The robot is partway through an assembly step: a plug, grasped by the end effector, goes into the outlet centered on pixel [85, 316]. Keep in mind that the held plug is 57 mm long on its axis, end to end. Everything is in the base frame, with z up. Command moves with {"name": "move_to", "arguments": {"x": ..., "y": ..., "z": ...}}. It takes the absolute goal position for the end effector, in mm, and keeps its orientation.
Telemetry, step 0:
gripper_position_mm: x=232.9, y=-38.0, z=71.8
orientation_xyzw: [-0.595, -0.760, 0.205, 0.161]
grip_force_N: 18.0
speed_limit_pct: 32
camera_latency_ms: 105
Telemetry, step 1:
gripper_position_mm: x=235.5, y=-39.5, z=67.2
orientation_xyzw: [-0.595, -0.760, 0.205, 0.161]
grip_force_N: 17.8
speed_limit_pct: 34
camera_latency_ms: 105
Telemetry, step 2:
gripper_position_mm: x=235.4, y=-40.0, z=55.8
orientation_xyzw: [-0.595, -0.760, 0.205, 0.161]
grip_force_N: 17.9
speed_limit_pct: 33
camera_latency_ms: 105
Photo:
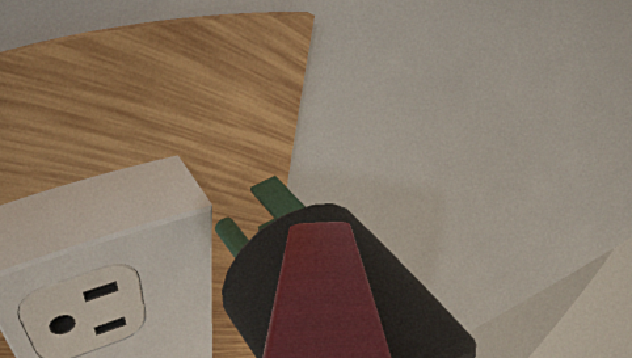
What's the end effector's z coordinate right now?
55.8
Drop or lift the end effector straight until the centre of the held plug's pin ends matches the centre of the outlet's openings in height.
{"name": "move_to", "arguments": {"x": 235.4, "y": -40.0, "z": 54.2}}
